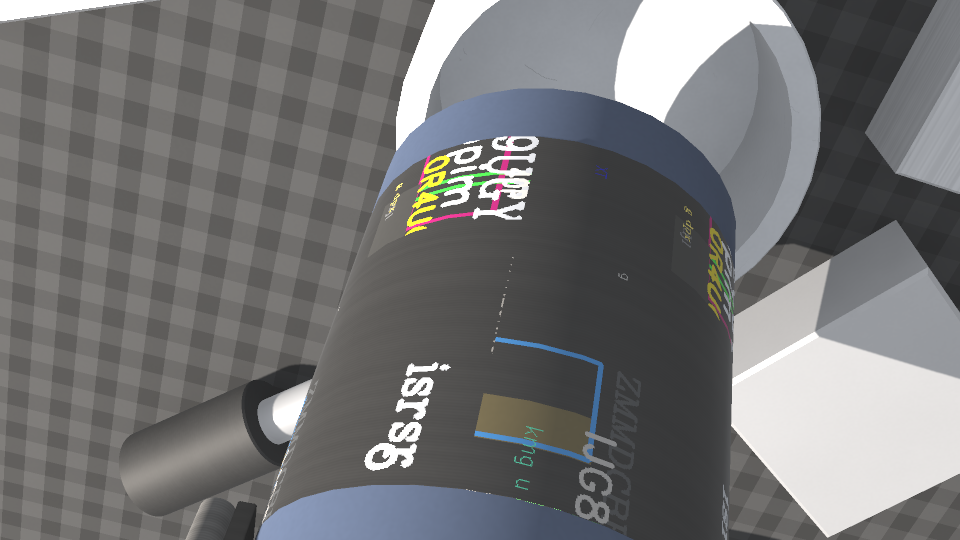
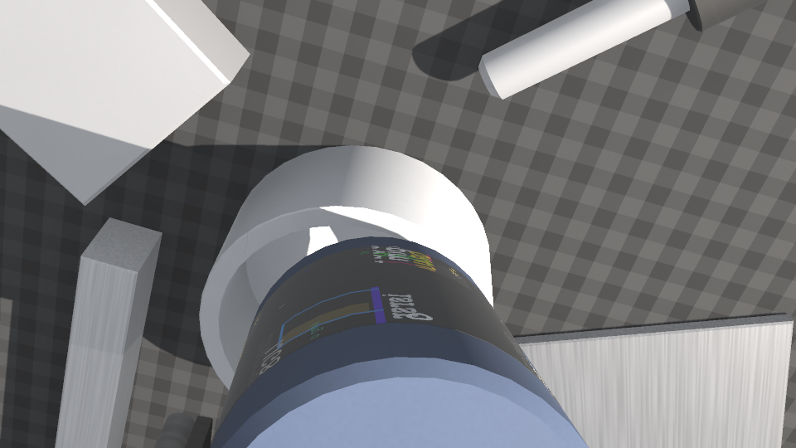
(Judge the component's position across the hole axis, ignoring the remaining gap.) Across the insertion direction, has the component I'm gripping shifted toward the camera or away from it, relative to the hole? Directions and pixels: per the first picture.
It has shifted away from the camera.

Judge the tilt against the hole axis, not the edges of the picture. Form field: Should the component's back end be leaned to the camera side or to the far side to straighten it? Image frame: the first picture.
The back end should be leaned 19° to the camera side.

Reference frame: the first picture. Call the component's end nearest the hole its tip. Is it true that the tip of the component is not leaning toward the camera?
No

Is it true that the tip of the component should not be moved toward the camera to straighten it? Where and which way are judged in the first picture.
Yes

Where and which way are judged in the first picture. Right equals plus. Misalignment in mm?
-9.6 mm

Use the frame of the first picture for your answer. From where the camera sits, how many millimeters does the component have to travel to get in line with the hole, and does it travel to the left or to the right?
9.6 mm, to the right

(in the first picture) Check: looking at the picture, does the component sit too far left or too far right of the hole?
Too far left

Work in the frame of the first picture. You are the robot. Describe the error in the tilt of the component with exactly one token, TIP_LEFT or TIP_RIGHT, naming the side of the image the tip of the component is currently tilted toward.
TIP_RIGHT

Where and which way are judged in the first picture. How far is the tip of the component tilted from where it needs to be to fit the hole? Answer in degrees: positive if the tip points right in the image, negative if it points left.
+10°

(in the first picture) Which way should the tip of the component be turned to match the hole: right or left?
Left
